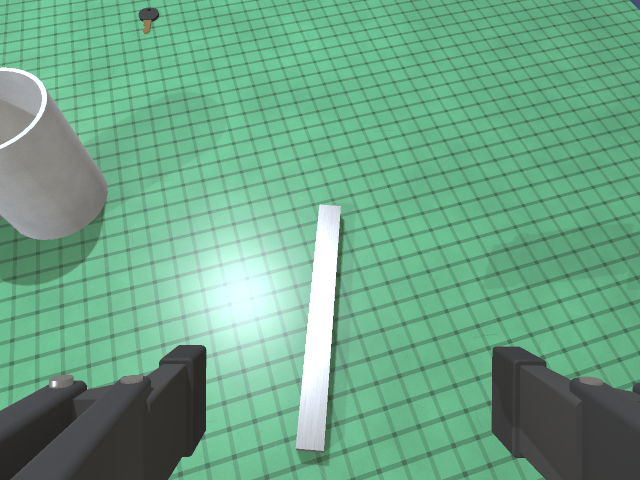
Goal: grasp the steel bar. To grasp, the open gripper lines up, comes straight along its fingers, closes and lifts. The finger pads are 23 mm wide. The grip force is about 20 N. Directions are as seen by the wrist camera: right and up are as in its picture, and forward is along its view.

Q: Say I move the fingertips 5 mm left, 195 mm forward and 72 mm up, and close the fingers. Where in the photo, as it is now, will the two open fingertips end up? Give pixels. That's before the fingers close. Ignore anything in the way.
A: [267, 201] and [383, 202]

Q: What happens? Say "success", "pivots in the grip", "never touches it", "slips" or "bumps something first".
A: never touches it

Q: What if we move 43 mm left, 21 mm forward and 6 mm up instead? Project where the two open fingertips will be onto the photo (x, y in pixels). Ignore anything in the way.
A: [95, 351] and [342, 352]

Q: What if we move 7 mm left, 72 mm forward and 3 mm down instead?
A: [231, 343] and [417, 344]

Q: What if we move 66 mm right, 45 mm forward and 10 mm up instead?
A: [402, 327] and [615, 328]

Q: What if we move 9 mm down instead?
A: [206, 419] and [491, 419]
